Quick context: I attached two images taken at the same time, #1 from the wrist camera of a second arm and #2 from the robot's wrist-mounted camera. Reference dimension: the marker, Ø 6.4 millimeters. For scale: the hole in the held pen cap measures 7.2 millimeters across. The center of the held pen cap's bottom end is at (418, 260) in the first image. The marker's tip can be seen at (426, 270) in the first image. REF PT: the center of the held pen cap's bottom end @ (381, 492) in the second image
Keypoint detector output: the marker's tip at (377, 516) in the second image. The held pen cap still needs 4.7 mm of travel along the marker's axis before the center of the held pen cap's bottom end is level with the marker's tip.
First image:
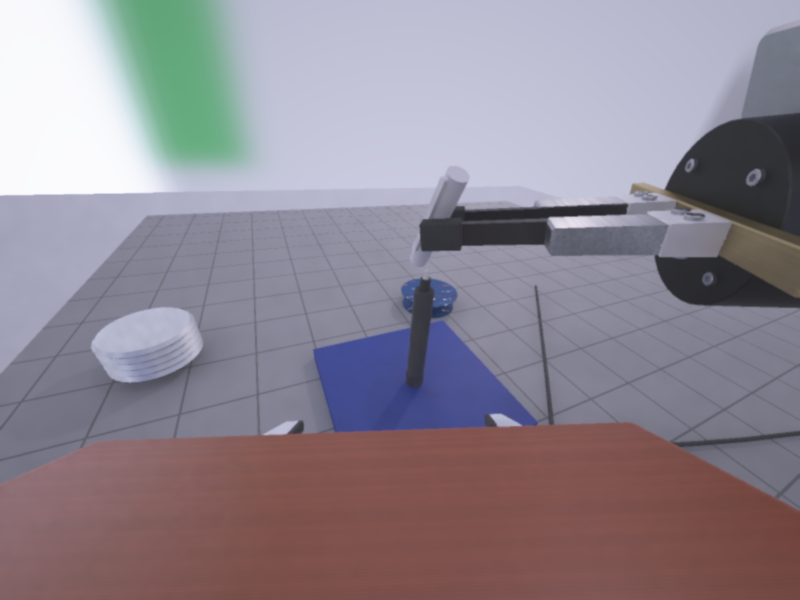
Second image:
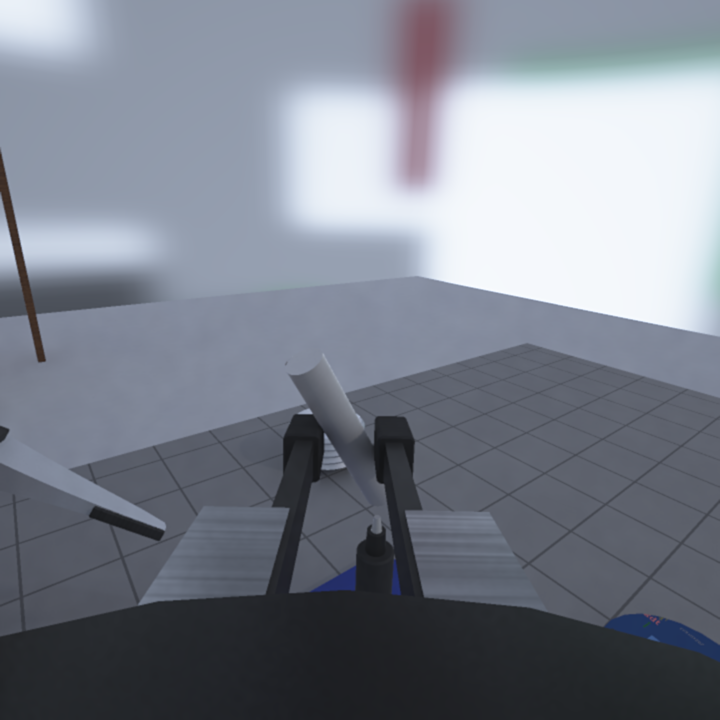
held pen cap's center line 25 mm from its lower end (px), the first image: (433, 227)
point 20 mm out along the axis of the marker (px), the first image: (430, 234)
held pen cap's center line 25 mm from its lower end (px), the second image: (350, 440)
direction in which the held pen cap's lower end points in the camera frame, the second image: [0.36, 0.74, 0.57]
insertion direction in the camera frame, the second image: [-0.03, 0.94, 0.33]
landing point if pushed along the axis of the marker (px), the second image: (380, 505)
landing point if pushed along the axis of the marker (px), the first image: (417, 268)

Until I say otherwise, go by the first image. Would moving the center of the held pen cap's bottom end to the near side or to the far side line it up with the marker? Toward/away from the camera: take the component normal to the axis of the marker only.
near side

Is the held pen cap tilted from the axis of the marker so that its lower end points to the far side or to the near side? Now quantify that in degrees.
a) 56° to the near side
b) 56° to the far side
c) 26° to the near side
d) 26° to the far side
d

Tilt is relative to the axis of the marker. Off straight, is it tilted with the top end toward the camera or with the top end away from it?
Top toward
